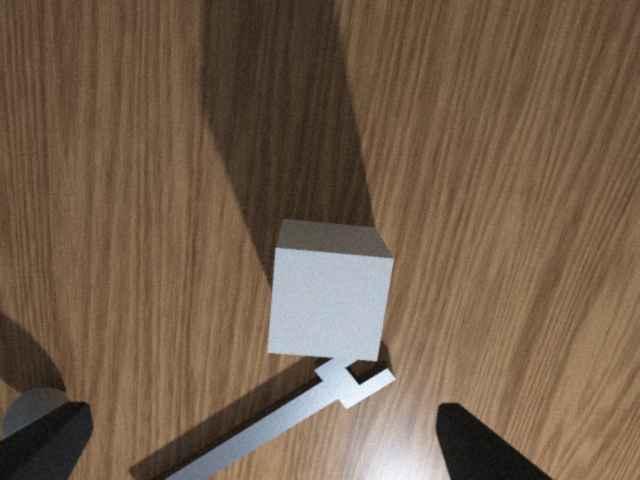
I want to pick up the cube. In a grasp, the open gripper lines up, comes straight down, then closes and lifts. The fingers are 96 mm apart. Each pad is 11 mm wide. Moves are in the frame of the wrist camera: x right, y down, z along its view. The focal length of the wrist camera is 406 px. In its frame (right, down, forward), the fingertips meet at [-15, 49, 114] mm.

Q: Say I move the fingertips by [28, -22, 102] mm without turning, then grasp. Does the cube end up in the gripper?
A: Yes
